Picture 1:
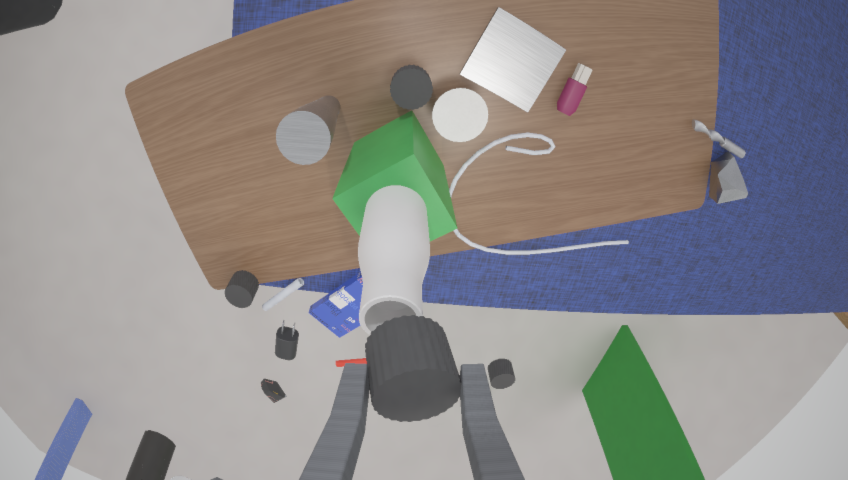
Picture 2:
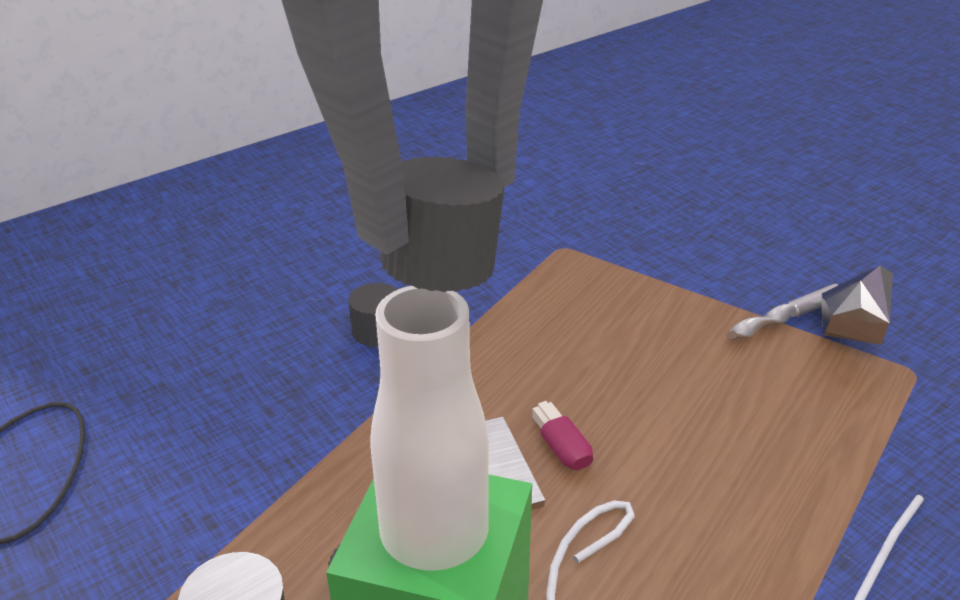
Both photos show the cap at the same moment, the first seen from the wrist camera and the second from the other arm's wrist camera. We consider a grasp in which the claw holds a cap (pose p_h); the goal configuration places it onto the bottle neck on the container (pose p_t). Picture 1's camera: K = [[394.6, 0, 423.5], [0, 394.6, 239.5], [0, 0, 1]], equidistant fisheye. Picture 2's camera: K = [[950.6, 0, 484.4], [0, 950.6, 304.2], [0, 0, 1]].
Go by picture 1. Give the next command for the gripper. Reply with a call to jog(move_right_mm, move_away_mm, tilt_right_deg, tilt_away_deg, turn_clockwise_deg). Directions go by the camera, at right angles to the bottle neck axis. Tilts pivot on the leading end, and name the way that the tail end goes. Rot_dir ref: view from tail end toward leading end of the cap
jog(-6.3, -0.1, -9, 0, 0)
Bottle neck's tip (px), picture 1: (390, 320)
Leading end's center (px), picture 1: (406, 345)
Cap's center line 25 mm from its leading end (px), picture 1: (417, 396)
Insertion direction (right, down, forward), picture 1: [-0.04, -0.53, 0.85]
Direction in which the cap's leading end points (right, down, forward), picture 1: [-0.19, -0.53, 0.83]
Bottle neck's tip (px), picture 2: (422, 310)
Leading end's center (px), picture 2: (437, 263)
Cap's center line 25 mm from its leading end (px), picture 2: (445, 181)
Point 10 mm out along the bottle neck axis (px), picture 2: (420, 282)
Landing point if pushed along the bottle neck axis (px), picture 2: (439, 301)
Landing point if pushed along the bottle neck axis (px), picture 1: (405, 321)
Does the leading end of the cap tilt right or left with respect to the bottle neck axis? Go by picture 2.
Left
